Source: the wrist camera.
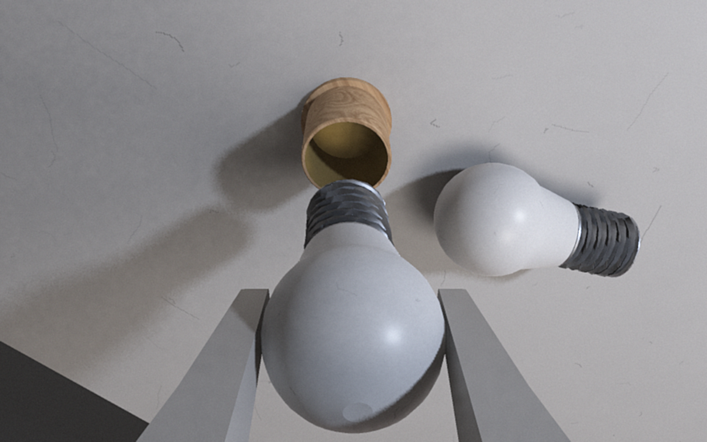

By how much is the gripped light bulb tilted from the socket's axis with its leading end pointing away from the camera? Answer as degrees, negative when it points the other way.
3
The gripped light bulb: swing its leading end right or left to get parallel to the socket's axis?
right
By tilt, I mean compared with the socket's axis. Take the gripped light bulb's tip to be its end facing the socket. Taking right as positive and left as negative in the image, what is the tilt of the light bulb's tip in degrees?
-2°
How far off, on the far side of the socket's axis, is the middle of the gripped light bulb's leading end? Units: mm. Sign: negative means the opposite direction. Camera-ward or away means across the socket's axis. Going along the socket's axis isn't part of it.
13
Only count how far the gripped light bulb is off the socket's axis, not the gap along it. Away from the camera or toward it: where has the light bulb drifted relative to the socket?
Away from it
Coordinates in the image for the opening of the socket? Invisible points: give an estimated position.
(346, 160)
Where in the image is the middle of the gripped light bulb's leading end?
(346, 212)
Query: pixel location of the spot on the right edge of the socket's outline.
(387, 160)
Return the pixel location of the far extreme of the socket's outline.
(346, 195)
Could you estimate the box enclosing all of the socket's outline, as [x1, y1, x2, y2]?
[305, 121, 387, 195]
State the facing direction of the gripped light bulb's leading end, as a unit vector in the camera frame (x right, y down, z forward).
[-0.04, -0.54, 0.84]
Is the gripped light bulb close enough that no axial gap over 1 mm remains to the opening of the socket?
no
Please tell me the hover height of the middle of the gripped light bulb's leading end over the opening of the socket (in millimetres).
12
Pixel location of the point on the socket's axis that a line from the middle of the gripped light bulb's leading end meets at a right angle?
(346, 178)
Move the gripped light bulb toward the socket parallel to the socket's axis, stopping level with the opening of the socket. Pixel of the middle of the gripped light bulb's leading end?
(346, 193)
